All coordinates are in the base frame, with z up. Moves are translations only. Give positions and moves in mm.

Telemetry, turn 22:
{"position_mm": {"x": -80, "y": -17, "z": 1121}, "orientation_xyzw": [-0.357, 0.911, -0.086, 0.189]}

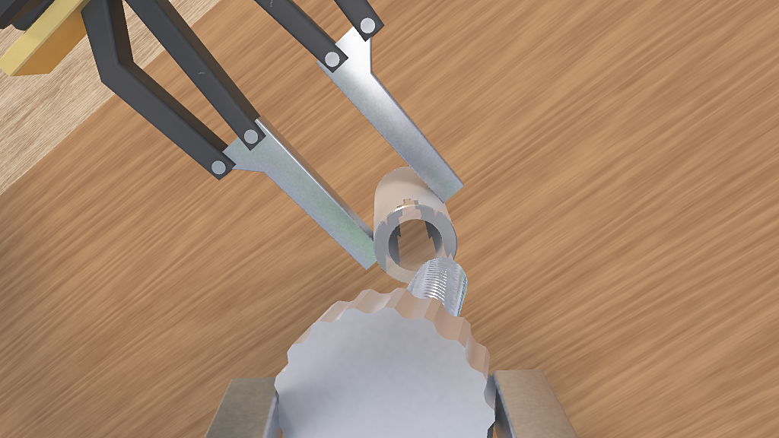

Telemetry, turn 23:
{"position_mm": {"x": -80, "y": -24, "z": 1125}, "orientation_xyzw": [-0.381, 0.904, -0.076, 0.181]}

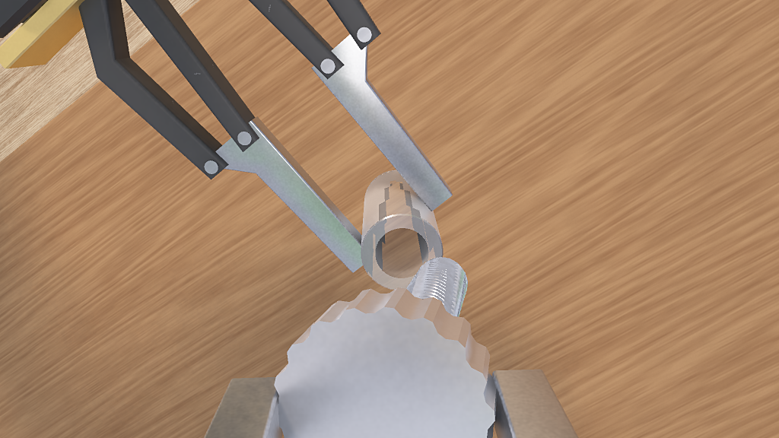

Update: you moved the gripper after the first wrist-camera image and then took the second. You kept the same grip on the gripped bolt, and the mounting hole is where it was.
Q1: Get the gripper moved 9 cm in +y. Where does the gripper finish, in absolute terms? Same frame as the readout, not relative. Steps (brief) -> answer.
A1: Now at {"x": -80, "y": -24, "z": 1125}
Move by {"x": 0, "y": 90, "z": 0}
x: -80 + 0 = -80
y: -24 + 90 = 66
z: 1125 + 0 = 1125
=> {"x": -80, "y": 66, "z": 1125}
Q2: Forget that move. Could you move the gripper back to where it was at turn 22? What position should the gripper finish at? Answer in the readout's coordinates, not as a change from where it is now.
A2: {"x": -80, "y": -17, "z": 1121}
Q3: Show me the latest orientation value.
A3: [-0.381, 0.904, -0.076, 0.181]
